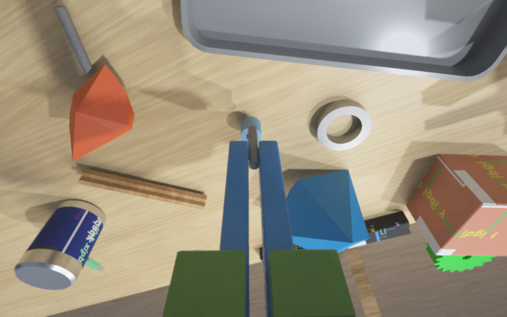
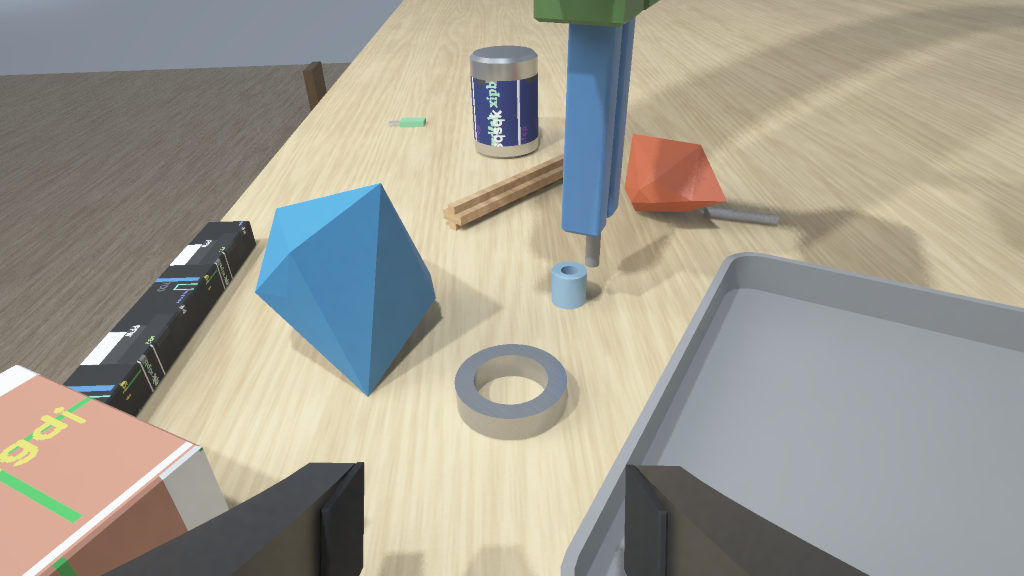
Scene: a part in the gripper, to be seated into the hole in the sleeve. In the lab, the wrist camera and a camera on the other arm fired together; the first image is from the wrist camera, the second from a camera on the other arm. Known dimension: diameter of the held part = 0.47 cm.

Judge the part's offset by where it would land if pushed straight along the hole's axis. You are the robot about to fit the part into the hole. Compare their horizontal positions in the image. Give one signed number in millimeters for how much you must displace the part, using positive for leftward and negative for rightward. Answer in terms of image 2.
+7 mm
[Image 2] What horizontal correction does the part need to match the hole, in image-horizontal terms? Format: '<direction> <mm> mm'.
left 7 mm
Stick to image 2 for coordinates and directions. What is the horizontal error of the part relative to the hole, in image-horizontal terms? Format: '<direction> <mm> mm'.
right 7 mm
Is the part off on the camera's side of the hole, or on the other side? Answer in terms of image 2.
the camera's side
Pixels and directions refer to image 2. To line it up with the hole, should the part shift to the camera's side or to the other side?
the other side
